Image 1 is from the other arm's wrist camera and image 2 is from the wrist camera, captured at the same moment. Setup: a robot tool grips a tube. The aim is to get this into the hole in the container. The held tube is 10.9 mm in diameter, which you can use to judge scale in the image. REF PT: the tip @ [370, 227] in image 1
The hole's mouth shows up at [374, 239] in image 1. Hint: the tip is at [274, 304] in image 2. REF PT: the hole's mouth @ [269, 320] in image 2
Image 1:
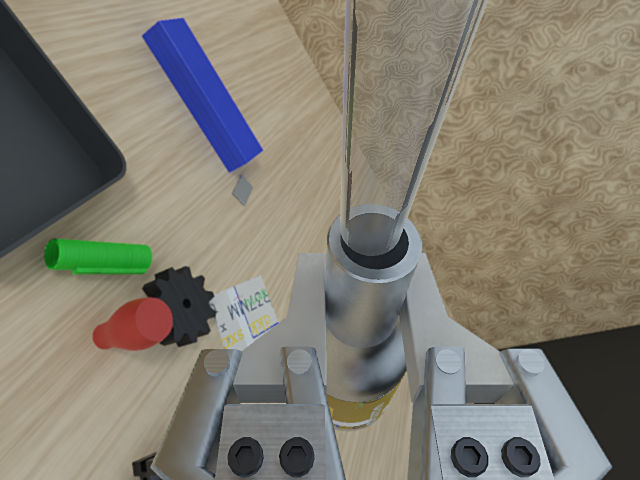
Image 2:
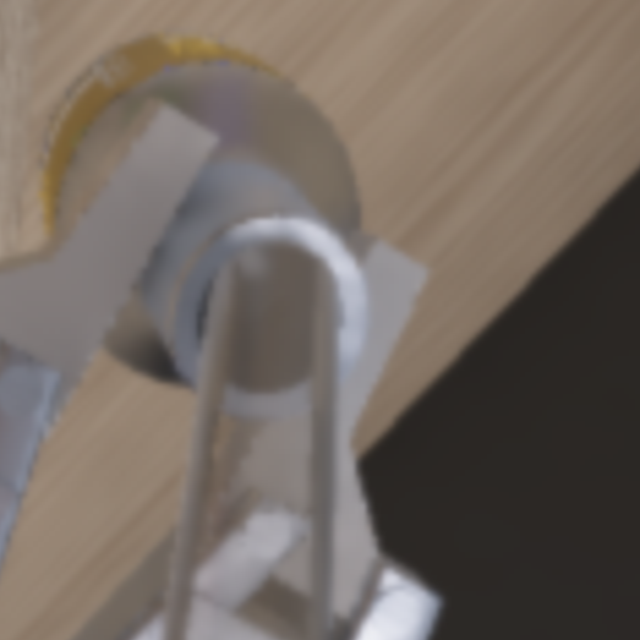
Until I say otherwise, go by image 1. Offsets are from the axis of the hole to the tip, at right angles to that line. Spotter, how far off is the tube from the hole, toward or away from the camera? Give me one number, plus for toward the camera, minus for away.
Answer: -1.2 mm
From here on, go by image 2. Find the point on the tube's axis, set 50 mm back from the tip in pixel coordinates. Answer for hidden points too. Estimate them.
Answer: [252, 569]
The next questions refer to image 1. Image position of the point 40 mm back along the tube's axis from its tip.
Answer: [402, 57]
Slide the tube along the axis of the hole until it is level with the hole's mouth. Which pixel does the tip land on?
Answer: [369, 233]
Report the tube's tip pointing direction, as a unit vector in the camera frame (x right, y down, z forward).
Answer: [0.04, 0.38, 0.92]
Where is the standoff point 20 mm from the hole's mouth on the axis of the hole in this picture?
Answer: [390, 160]
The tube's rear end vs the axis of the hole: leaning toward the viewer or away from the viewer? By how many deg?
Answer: Toward, 13 degrees
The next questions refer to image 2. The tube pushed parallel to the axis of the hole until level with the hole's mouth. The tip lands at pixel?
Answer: [271, 300]
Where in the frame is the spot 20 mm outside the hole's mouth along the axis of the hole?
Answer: [303, 369]
